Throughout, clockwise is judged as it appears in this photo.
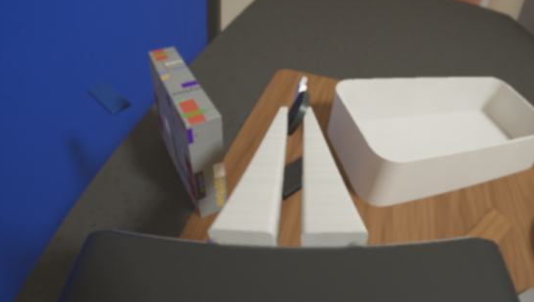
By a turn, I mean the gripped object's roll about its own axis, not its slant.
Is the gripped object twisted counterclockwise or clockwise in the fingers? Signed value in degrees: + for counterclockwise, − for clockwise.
-28
